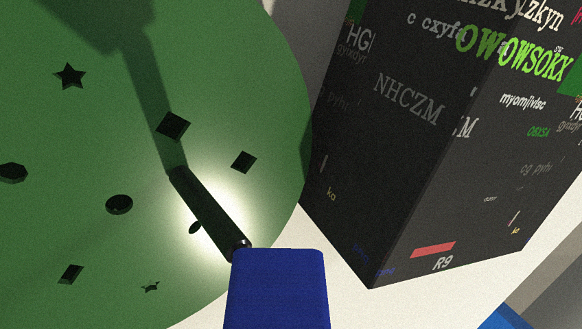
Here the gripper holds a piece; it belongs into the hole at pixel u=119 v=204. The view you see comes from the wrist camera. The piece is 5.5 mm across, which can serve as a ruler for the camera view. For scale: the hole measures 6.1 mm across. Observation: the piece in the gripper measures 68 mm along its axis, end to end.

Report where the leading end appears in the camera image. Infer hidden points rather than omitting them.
(179, 174)
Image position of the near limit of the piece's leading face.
(177, 166)
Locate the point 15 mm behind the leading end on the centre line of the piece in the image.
(205, 208)
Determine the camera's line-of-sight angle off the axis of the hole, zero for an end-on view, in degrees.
38°
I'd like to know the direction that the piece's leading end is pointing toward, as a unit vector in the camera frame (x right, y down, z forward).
[-0.57, -0.46, 0.68]
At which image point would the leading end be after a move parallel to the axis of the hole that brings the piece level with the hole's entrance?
(178, 173)
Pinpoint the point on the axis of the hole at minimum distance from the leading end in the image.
(119, 205)
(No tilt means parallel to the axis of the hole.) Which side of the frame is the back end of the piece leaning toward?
Right
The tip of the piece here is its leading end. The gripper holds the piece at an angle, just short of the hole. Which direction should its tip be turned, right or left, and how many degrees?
Right, 8 degrees
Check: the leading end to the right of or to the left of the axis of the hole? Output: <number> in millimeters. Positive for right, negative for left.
14.7
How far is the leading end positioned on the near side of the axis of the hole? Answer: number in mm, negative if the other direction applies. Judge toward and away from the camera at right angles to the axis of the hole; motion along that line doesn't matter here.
3.8
